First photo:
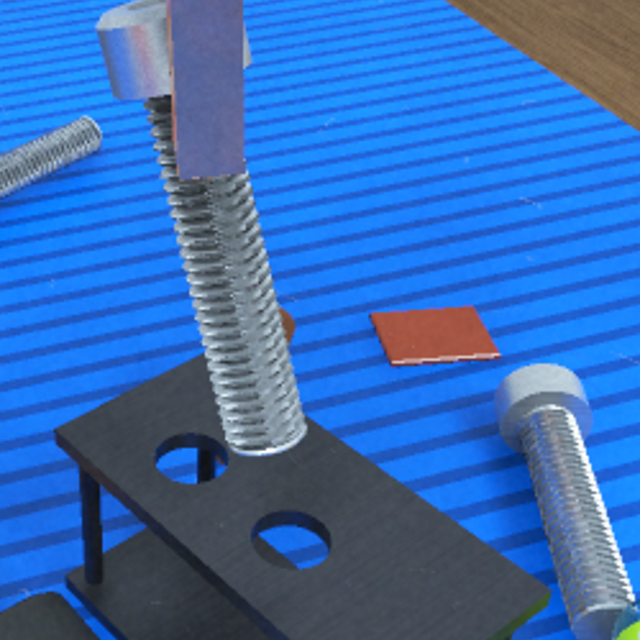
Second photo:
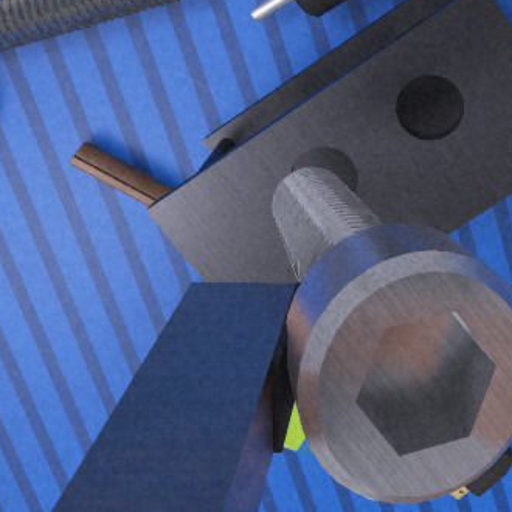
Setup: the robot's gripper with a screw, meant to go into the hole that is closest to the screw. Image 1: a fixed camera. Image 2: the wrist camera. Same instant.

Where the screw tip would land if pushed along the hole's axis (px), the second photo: [325, 154]
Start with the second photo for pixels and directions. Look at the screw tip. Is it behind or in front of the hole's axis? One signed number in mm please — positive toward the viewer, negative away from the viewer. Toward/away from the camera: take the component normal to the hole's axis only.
+6
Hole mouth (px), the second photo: [324, 178]
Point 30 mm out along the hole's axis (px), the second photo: [307, 235]
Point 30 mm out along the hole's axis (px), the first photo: [300, 430]
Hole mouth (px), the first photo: [291, 539]
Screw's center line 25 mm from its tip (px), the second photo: [328, 232]
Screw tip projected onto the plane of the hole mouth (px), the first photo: [260, 539]
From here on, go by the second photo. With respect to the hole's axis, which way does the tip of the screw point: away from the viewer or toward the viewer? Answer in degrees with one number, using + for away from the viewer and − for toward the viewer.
+17
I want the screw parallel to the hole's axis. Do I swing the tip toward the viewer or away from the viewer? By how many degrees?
Toward, 17°
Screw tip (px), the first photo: [267, 437]
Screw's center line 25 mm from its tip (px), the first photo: [239, 321]
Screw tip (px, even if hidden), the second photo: [309, 203]
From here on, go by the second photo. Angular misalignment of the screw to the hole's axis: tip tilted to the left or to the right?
Left
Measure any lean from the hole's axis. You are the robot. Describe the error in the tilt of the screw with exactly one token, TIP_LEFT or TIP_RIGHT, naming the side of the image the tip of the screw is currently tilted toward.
TIP_LEFT
